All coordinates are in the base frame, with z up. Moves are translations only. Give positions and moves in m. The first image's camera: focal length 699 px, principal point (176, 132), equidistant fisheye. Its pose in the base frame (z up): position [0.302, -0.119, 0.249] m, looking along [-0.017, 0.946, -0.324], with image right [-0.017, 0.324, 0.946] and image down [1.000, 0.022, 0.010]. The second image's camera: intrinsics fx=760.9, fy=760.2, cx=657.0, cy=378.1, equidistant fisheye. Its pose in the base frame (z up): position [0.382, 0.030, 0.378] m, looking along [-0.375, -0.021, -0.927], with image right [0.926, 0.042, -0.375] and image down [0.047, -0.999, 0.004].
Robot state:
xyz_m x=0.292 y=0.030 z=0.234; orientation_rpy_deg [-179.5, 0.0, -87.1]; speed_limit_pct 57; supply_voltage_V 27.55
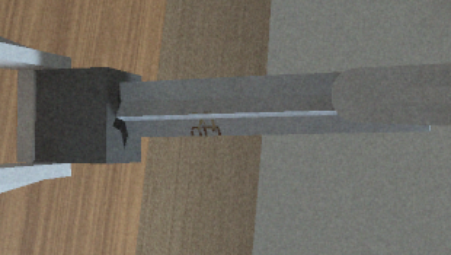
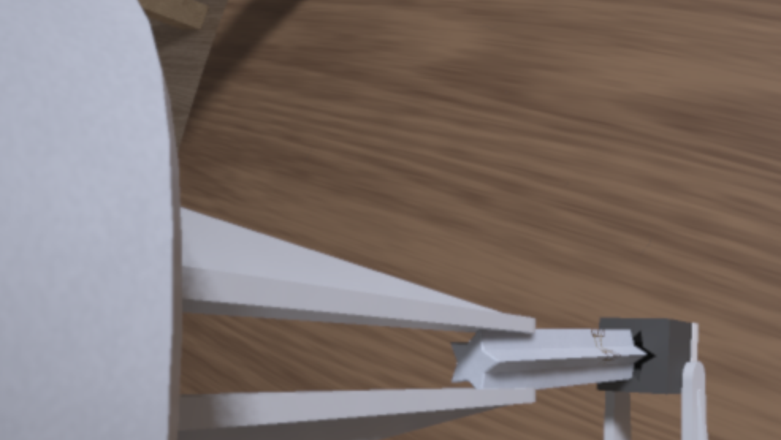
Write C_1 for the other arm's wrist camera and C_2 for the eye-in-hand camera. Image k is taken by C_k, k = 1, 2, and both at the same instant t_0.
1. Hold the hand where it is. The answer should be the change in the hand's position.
x=0.000 y=0.000 z=0.000
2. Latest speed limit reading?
57%
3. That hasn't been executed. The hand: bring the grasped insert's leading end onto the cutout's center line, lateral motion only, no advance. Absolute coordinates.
x=0.294 y=0.030 z=0.234
